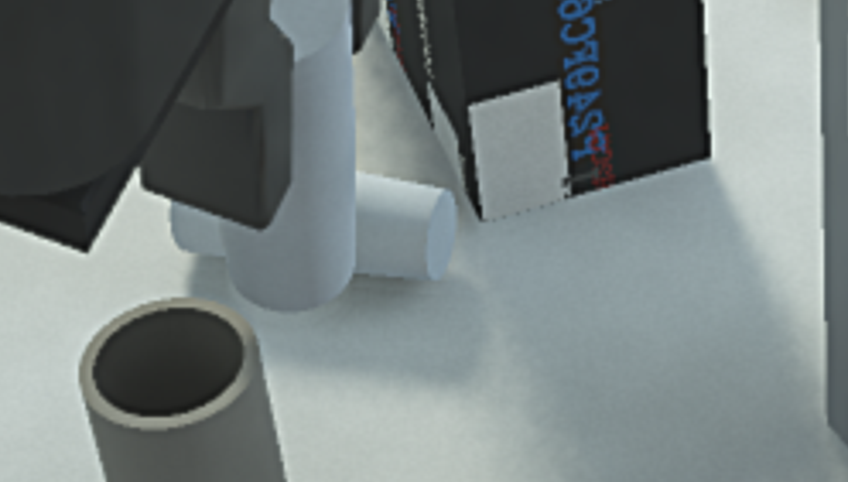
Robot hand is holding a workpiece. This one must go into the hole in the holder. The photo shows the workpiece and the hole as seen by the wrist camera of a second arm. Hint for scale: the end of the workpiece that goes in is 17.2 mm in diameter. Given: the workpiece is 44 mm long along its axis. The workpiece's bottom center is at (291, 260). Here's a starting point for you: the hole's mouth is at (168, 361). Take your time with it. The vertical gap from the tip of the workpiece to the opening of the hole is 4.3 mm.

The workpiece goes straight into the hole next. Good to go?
Not yet. Swing the workpiece's rear end 2° left and 11° to the far side, pivoting on its bottom. Move the workpiece 16.3 mm left and 7.6 mm to the near side. Then guide it straight in.
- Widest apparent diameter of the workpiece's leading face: 127 px
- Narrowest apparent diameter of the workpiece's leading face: 102 px
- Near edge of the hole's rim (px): (178, 415)
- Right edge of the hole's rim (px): (243, 345)
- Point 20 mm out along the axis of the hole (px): (137, 231)
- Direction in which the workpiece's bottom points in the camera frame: [0.09, 0.68, 0.73]
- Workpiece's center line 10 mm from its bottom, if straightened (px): (279, 195)
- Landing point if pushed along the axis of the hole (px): (296, 287)
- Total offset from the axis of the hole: 18.0 mm
